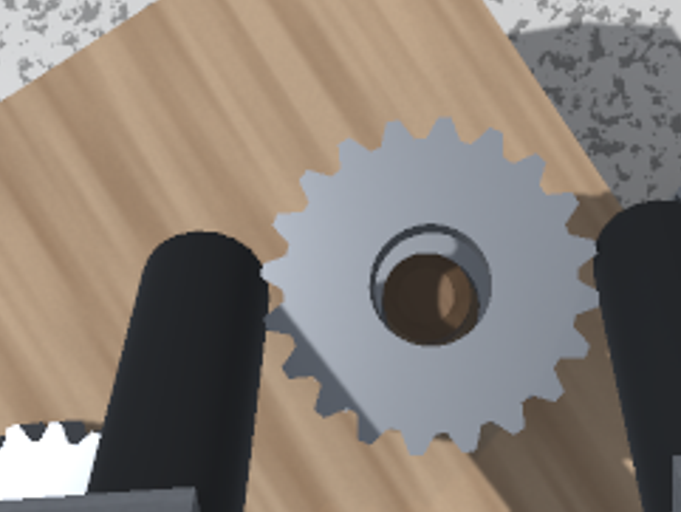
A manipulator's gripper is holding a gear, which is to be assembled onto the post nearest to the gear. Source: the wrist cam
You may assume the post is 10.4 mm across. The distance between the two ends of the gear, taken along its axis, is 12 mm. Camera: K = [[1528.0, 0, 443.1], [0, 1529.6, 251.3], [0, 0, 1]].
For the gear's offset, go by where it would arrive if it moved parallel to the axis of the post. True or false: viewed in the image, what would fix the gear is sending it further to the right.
False
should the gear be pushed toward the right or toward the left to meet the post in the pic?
toward the left
